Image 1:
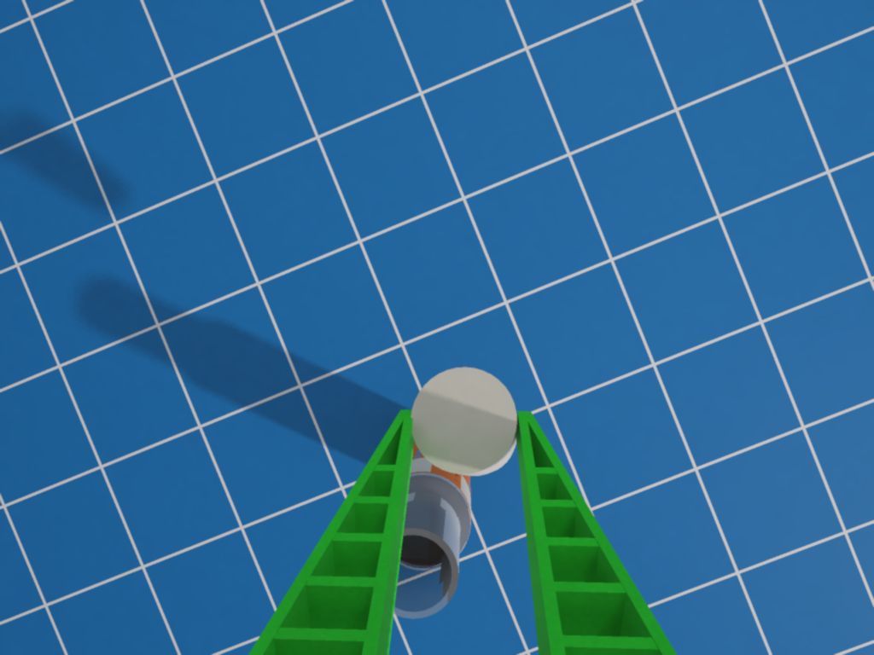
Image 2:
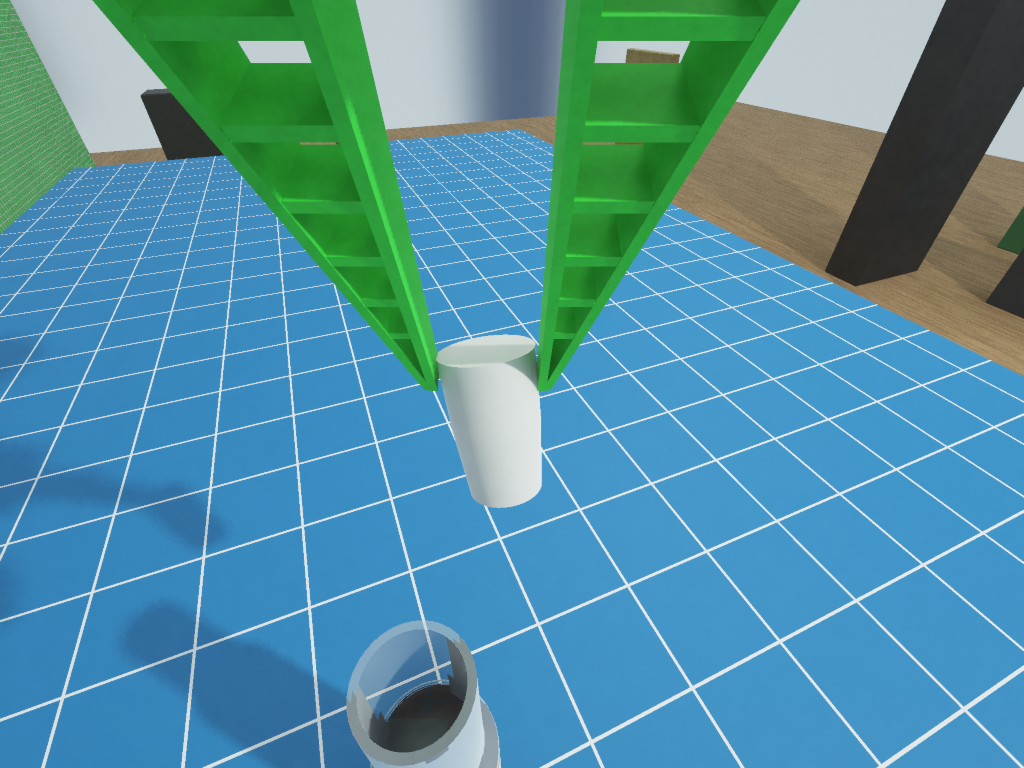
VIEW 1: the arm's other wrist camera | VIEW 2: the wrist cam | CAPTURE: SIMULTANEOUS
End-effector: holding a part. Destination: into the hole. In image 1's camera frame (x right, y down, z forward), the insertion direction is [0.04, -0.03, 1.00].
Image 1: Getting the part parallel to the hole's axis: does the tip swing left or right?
left
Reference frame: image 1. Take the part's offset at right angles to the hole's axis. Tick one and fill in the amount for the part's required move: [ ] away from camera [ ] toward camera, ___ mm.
Away from camera, 37.3 mm
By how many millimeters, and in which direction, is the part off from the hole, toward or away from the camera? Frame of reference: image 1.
37.3 mm toward the camera
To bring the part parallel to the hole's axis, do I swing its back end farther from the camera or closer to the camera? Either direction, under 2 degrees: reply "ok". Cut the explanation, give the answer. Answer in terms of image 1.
farther
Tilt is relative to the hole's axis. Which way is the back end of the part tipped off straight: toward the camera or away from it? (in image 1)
The back end is tipped toward the camera.
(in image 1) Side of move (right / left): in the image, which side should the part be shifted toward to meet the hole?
Left
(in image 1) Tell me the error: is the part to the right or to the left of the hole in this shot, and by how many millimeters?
To the right, 12.8 millimeters
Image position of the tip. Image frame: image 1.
(480, 438)
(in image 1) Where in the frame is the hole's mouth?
(412, 573)
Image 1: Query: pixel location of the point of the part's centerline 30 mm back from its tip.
(464, 420)
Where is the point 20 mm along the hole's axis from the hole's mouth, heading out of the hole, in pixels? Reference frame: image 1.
(405, 609)
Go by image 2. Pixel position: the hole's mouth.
(412, 685)
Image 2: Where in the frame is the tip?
(506, 485)
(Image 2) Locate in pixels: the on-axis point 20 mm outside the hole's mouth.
(395, 635)
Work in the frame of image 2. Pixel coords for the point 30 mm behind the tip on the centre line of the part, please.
(486, 358)
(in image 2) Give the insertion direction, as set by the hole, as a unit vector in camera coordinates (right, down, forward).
[0.00, 0.78, 0.63]
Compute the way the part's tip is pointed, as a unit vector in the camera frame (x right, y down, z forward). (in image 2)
[0.12, 0.92, 0.37]
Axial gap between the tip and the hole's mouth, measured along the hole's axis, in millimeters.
10.6 mm
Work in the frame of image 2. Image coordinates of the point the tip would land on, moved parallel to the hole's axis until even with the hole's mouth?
(506, 514)
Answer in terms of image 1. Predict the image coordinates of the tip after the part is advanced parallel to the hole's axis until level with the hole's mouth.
(479, 430)
